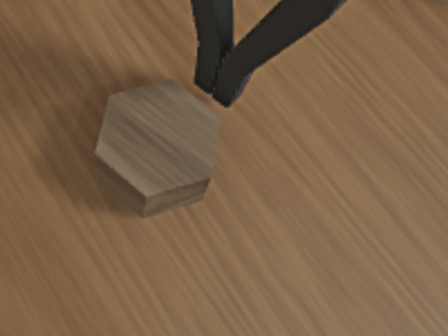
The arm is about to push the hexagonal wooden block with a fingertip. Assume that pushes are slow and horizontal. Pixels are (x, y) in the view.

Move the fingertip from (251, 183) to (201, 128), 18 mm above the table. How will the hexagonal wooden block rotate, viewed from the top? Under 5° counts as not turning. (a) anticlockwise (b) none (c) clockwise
a
